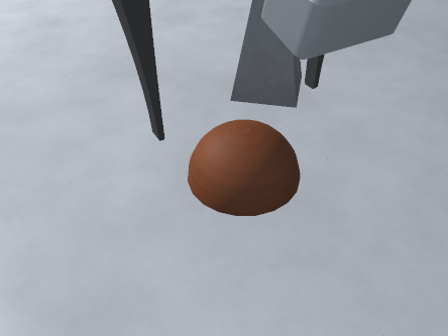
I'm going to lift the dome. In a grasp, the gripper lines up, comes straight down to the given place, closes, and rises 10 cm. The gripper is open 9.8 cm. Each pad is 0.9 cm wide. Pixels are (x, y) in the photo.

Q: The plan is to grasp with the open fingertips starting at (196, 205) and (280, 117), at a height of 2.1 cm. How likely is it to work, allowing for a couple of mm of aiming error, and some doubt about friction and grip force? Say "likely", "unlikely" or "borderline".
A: borderline
